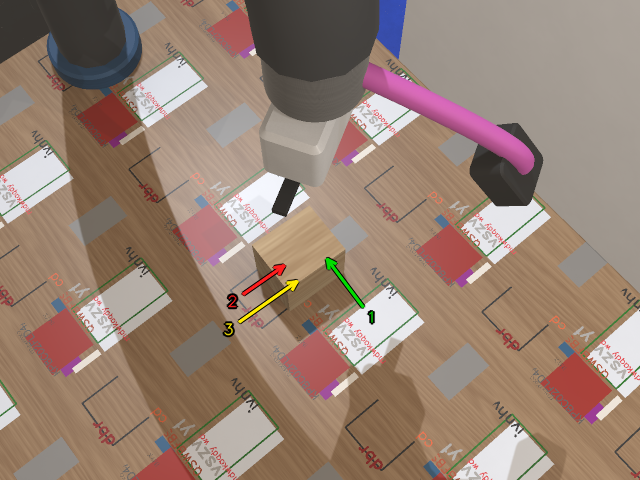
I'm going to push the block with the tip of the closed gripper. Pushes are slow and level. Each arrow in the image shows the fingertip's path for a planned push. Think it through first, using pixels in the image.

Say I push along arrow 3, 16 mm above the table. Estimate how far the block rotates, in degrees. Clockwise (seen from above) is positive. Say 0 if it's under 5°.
Center of mass: [299, 259]
Path: [239, 321] to [296, 281]
Looking along the push, its line passes 11 mm right of the center of mass.
Pushing on the right turns it counterclockwise.
Answer: -18
